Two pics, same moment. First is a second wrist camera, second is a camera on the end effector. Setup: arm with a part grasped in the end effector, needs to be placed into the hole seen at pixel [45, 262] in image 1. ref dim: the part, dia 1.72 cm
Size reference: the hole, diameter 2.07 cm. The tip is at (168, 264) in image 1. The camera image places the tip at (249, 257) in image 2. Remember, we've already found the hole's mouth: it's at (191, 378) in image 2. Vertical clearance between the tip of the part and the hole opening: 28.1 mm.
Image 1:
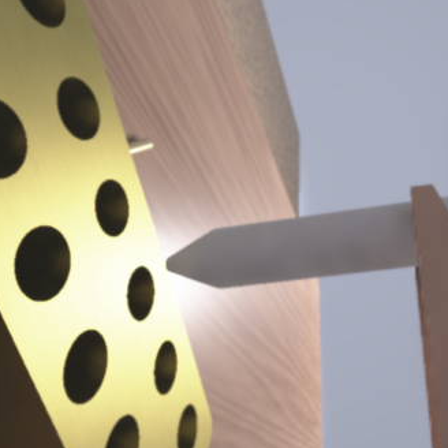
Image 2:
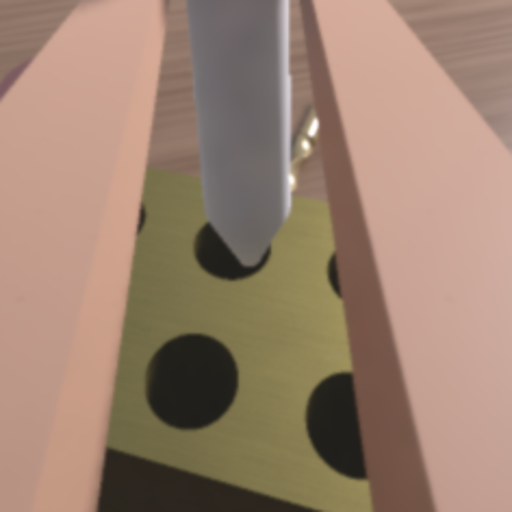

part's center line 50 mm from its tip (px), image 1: (336, 243)
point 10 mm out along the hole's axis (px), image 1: (78, 259)
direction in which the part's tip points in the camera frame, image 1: [-0.98, 0.15, 0.15]
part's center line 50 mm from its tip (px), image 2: (240, 60)
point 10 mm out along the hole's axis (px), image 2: (190, 349)
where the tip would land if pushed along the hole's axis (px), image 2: (248, 343)
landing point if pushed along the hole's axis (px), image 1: (81, 272)
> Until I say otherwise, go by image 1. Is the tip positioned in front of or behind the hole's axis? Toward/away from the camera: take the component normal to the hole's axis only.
behind
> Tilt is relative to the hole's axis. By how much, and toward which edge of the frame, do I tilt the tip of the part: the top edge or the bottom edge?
2° toward the top edge
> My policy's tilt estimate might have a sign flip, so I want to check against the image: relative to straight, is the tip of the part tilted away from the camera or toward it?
The tip is tilted away from the camera.
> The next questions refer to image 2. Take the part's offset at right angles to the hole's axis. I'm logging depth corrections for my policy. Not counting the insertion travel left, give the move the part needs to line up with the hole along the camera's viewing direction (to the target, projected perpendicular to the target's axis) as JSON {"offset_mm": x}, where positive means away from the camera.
{"offset_mm": -7.4}
